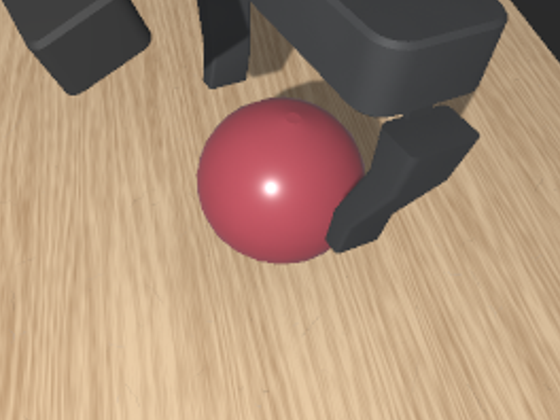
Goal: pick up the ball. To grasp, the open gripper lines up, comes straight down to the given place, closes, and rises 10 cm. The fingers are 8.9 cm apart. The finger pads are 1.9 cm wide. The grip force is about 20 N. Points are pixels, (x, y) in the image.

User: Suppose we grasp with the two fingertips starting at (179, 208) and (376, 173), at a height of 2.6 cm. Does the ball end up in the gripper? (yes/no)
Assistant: yes
